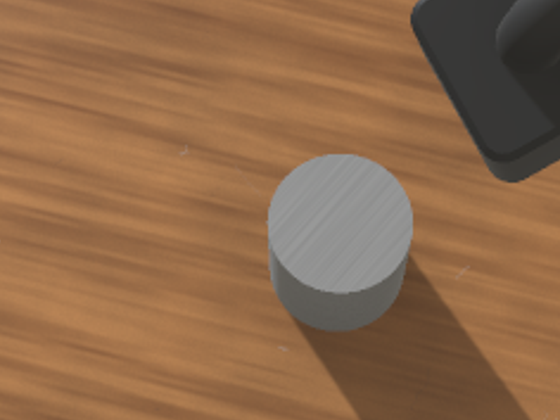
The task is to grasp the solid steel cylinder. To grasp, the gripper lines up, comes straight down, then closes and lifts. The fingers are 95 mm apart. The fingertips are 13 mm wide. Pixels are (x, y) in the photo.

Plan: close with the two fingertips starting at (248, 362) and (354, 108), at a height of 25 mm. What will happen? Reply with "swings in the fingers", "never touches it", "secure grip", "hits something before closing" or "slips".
secure grip
